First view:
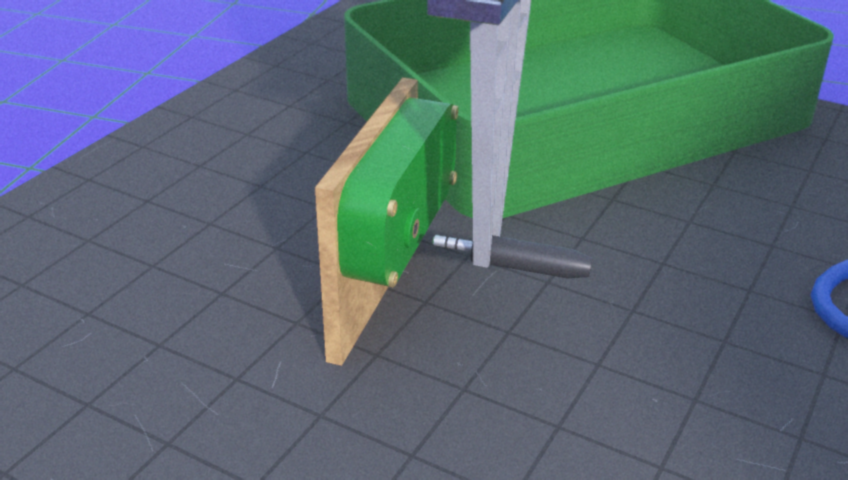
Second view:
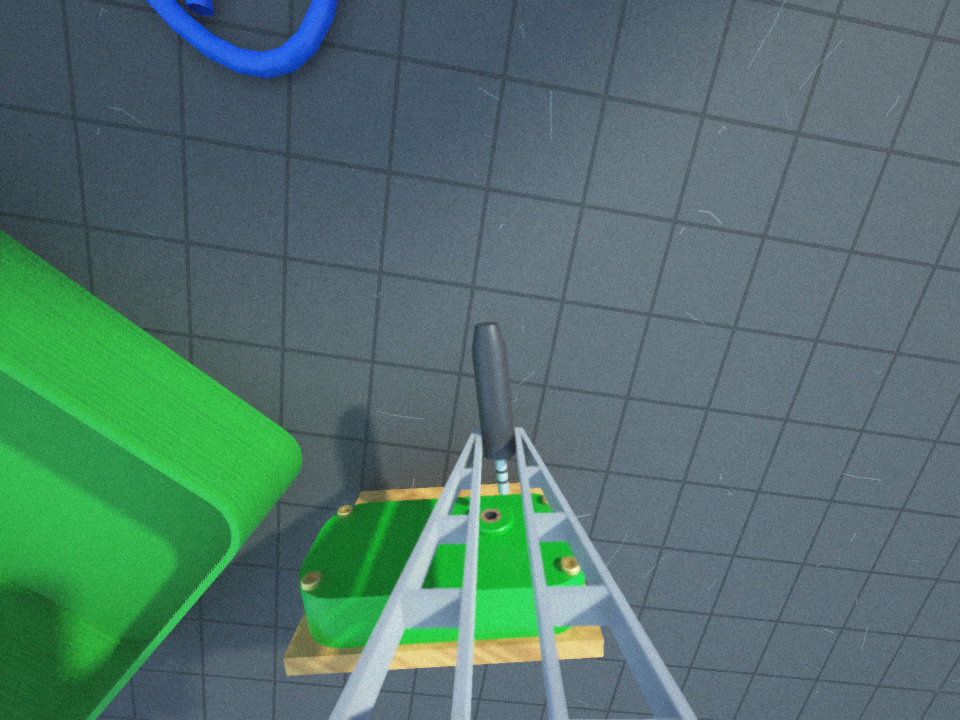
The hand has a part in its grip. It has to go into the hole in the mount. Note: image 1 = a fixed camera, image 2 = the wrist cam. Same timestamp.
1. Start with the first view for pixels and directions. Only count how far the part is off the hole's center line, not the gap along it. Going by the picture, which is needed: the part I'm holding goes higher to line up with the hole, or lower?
higher
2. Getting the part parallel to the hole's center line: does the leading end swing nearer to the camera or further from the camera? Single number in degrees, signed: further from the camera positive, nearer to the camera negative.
3
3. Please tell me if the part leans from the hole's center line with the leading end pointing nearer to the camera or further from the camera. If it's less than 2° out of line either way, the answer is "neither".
Nearer
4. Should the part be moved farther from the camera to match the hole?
Yes
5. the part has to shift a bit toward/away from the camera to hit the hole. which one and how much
away, 4 mm
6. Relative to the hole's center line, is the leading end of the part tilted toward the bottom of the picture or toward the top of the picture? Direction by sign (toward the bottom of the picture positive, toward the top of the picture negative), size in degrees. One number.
1
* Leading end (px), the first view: [433, 239]
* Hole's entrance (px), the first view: [415, 228]
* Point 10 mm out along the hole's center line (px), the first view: [443, 233]
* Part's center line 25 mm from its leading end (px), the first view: [506, 252]
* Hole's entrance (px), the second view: [490, 515]
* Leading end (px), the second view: [504, 493]
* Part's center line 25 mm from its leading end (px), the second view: [496, 418]
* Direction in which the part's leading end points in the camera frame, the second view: [0.11, 0.96, 0.24]
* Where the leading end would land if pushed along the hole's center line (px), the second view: [504, 514]
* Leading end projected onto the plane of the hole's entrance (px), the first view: [411, 235]
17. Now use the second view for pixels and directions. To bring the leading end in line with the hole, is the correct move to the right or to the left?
Left
